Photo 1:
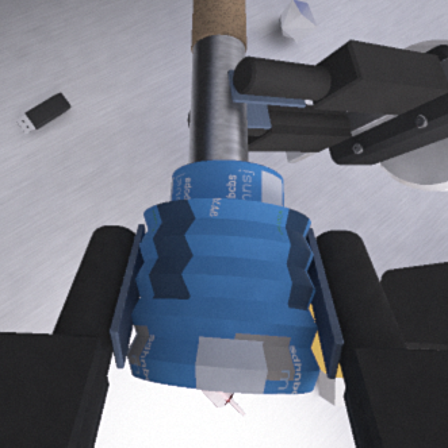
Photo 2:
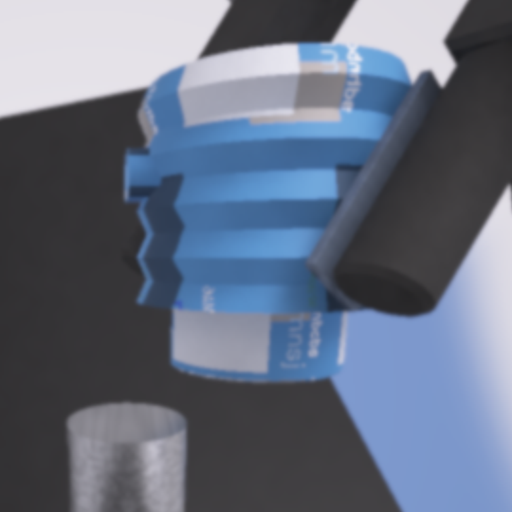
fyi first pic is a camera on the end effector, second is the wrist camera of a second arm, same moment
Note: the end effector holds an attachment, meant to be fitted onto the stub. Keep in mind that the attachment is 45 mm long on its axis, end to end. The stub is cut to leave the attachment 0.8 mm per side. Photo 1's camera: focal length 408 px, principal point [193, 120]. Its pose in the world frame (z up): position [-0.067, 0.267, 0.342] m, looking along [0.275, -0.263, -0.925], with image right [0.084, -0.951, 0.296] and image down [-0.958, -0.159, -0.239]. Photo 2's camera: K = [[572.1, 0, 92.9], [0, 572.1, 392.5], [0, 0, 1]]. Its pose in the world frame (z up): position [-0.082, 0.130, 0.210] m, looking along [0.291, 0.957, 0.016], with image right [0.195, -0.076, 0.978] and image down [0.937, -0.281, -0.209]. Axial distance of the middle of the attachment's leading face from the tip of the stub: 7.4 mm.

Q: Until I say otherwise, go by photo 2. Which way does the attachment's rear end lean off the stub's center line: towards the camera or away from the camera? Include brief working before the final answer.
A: If it were straight, the attachment would be seen about 77° from end-on
It's seen about 79° from end-on
Its rear end leans 79 - 77 = 2° away from the camera, so its leading end points towards the camera
Answer: Away
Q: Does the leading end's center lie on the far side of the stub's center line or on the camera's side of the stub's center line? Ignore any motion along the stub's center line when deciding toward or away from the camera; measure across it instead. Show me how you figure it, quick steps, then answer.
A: Photo 2: leading end at [253, 364], stub at [126, 421]
Photo 1: leading end at [227, 179], stub at [218, 180]
Let g be the gap along the axis, d the offset away from photo 2's camera, and s the offset to the right in photo 2
s ≈ 21.5 mm
In photo 2 it looks 10.1 mm out along the axis: 0.94 g + 0.33 d - 0.04 s = 10.1
In photo 1 it looks 2.4 mm across the axis (right is positive): -0.82 d + 0.57 s = 2.4
Solving: g = 7.4 mm, d = 12.0 mm
Answer: Far side
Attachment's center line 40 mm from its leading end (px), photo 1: [221, 351]
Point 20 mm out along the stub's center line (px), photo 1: [217, 243]
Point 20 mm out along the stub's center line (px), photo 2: [125, 302]
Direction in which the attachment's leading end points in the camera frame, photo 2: [0.01, 0.97, 0.24]
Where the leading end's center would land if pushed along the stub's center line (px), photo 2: [251, 403]
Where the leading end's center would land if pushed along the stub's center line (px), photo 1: [227, 153]
